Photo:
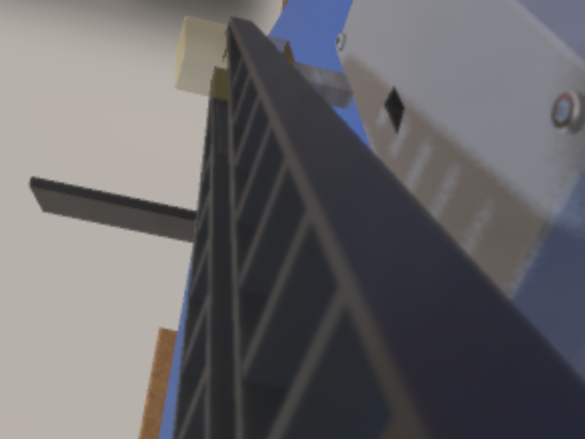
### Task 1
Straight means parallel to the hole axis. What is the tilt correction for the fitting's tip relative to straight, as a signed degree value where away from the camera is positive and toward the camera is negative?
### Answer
-3.0°
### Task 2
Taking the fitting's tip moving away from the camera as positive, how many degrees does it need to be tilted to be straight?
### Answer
-3.0°
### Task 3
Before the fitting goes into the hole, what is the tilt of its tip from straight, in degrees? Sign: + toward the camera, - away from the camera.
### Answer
-3.0°
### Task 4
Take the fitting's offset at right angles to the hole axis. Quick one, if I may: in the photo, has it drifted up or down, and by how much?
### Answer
Up, 1.6 mm
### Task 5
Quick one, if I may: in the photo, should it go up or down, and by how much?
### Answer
Down, 1.6 mm
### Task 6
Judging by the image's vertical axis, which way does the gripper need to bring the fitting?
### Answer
Down
